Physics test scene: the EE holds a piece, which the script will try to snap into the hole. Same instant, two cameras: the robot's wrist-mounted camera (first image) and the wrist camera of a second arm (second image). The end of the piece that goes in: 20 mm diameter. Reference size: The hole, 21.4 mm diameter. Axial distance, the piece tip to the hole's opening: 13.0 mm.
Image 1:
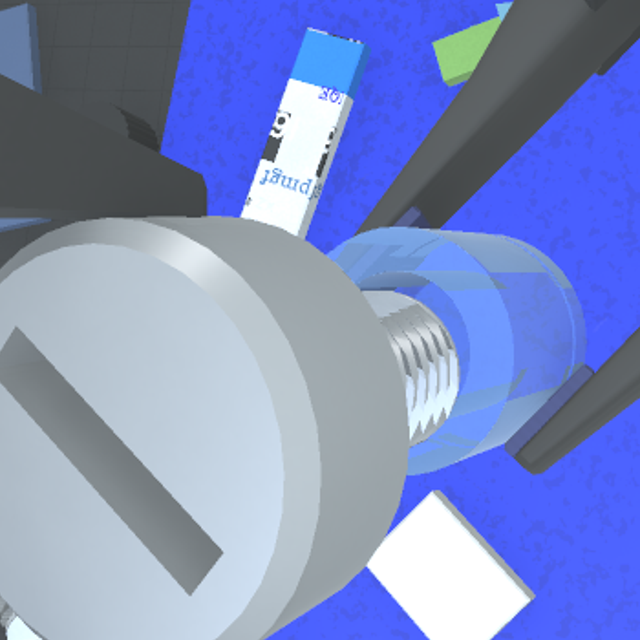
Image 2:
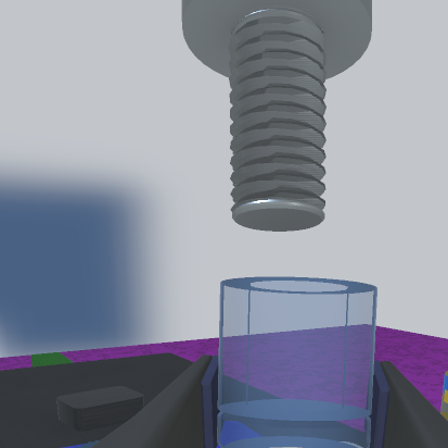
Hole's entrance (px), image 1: (395, 350)
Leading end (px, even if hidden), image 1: (388, 369)
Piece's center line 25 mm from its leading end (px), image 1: (285, 400)
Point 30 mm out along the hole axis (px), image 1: (281, 367)
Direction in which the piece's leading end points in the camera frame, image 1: [0.45, -0.05, 0.89]
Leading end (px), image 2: (278, 220)
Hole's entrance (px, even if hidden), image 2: (298, 286)
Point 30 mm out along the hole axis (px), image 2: (303, 140)
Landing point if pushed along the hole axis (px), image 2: (276, 284)
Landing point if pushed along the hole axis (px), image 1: (430, 361)

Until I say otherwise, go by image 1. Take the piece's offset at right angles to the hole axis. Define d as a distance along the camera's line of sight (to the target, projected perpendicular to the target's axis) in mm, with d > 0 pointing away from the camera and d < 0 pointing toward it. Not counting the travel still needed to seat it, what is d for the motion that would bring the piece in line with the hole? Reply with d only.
4.8

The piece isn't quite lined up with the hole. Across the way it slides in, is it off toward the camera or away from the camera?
toward

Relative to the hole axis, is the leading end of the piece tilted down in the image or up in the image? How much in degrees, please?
3° up

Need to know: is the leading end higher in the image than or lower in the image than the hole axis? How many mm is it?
2.2 mm lower

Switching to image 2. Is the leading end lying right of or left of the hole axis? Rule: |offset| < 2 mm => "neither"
Left

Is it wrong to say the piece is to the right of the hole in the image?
Yes
